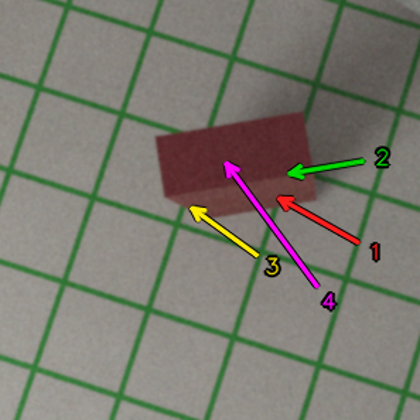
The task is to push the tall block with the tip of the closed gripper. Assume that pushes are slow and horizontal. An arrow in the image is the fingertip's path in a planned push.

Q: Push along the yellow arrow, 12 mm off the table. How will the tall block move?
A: It slides, and turns clockwise by about 25° (seen from above).
